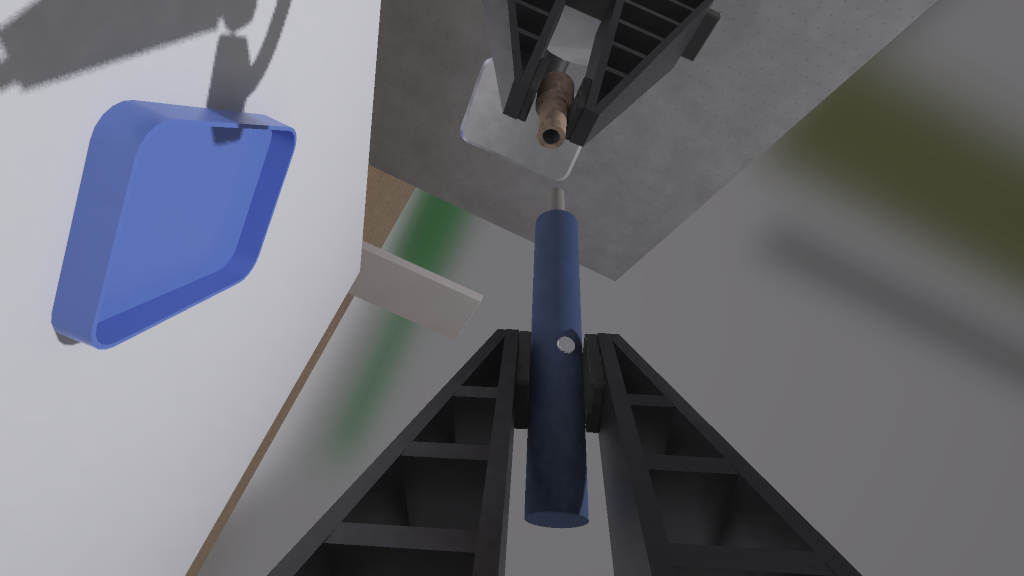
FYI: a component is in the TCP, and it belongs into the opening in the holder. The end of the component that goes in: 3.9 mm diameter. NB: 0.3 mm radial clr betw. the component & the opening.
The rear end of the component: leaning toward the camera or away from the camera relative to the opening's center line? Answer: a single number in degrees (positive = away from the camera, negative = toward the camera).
0
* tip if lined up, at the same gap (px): (547, 168)
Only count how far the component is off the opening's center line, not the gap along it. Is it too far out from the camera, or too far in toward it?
Too far out from the camera, 7 mm.
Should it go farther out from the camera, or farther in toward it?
Farther in toward the camera, 7 mm.
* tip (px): (556, 193)
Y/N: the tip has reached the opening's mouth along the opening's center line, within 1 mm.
no
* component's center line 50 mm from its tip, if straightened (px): (540, 368)
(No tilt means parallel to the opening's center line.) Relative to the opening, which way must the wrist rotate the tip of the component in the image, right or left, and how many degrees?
Right, 3 degrees
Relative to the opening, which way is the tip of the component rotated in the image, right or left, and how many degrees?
Left, 3 degrees
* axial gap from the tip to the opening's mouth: 13 mm
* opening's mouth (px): (550, 136)
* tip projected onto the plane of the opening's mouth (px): (559, 161)
